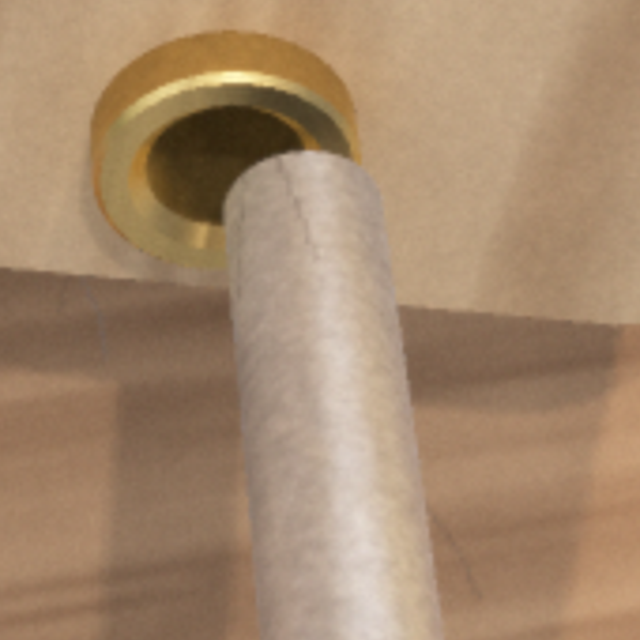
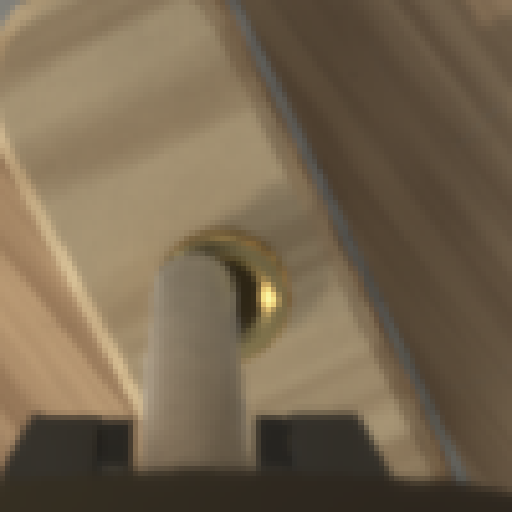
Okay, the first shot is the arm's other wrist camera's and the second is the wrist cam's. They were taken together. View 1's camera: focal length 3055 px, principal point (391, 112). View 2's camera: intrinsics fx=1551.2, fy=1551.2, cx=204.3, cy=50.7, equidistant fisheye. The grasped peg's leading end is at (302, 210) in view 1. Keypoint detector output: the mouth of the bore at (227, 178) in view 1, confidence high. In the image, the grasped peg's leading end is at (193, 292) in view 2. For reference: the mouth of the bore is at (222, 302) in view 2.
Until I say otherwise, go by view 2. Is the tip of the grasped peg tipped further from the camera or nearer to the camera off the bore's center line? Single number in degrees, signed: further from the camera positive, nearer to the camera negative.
0
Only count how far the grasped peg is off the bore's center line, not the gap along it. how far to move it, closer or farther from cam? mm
farther, 2.4 mm
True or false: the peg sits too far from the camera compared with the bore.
False
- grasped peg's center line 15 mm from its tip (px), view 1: (326, 421)
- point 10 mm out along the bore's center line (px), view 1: (239, 311)
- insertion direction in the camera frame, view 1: [-0.10, -0.67, 0.74]
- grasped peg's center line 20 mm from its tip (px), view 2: (193, 355)
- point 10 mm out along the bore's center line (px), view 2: (224, 331)
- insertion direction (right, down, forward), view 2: [-0.01, -0.14, 0.99]
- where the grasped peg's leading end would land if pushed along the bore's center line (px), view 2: (193, 281)
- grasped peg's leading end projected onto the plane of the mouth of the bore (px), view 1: (297, 160)
